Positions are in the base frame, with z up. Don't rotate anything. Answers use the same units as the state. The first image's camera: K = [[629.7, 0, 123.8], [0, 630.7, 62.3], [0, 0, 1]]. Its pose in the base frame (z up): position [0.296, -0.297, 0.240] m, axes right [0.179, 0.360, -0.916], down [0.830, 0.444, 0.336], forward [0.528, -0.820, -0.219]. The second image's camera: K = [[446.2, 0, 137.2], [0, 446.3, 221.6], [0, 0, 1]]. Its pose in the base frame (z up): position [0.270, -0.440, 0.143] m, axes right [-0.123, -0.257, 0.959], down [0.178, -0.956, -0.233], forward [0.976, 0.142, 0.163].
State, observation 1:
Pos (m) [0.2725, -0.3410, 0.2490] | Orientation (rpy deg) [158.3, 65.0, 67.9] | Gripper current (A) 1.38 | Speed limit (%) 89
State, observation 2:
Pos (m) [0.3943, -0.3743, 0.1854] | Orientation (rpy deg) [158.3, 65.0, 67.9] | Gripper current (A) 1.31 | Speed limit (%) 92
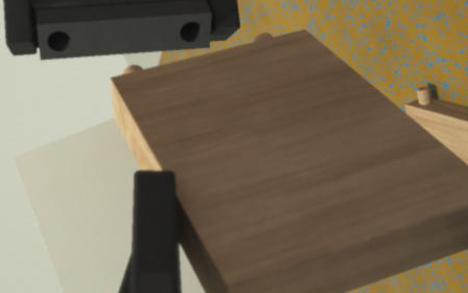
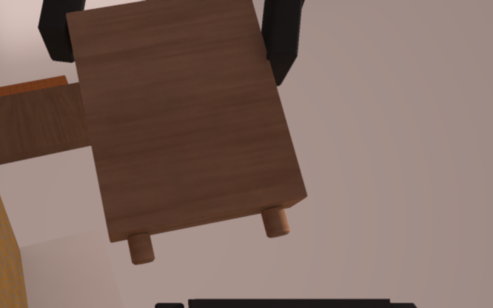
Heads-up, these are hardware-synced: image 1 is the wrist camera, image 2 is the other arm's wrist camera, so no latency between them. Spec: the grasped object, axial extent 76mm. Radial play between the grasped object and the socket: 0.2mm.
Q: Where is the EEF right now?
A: [0.3943, -0.3743, 0.1854]
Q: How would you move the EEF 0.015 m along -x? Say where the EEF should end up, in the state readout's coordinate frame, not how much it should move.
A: [0.3793, -0.3743, 0.1854]
